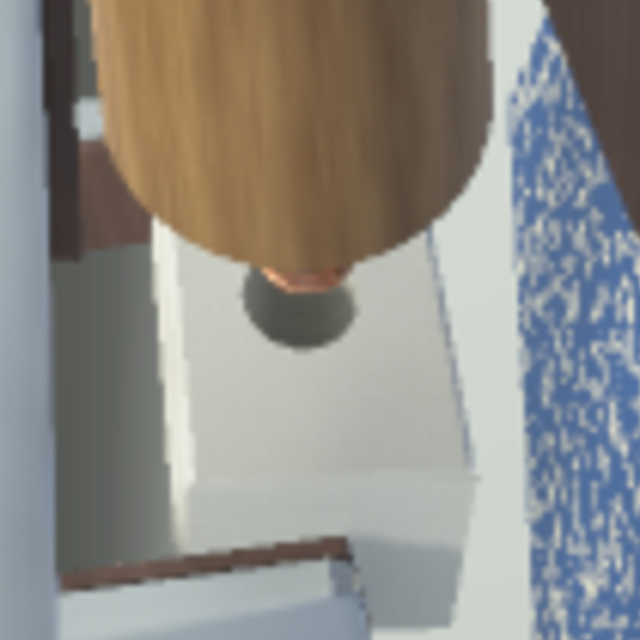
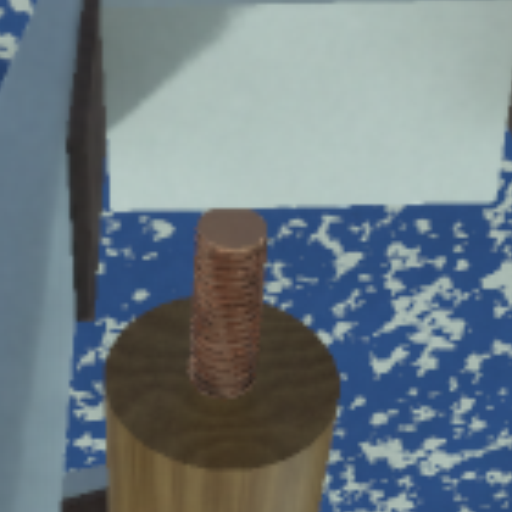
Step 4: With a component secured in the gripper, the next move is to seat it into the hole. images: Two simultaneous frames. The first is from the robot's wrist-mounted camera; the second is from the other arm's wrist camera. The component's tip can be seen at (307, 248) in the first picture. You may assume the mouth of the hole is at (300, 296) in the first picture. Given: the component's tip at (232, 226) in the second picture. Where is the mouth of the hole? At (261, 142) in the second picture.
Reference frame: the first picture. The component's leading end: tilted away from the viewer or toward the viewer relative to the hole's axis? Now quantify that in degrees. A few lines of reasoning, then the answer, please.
If it were straight, the component would be seen about 33° from end-on
It's seen about 29° from end-on
Its back end leans 33 - 29 = 4° toward the viewer, so its leading end points away from the viewer
So: away, 4°
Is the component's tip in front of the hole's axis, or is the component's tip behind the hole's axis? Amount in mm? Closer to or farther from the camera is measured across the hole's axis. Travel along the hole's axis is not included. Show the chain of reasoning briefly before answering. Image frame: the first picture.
The first picture: leading end at (307, 248), hole at (300, 296)
The second picture: leading end at (232, 226), hole at (261, 142)
Let g be the gap along the axis, d the offset away from the first picture's camera, and s the offset to the right in the first picture
s ≈ 0.3 mm
In the first picture it looks 3.5 mm out along the axis: 0.52 g + 0.85 d = 3.5
In the second picture it looks 9.0 mm out along the axis: 0.76 g - 0.17 d - 0.63 s = 9.0
Solving: g = 11.4 mm, d = -2.9 mm
So: in front, 2.9 mm
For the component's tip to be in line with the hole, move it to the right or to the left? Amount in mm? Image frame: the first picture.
left, 0.3 mm
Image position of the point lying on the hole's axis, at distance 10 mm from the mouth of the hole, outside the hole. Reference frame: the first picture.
(305, 225)
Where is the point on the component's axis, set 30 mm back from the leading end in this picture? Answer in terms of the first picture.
(289, 21)
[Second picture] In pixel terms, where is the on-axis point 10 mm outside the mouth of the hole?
(259, 213)
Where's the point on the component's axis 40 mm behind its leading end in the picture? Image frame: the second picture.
(214, 488)
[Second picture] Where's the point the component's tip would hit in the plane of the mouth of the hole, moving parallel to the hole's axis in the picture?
(233, 144)
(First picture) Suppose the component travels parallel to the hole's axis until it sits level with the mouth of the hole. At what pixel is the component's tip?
(301, 330)
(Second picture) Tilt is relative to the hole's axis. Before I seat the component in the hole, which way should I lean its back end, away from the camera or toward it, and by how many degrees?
Away from the camera, by 5 degrees.
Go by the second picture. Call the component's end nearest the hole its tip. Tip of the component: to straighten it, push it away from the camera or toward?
Toward
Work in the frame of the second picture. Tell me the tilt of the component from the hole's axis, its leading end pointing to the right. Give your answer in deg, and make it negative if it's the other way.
3
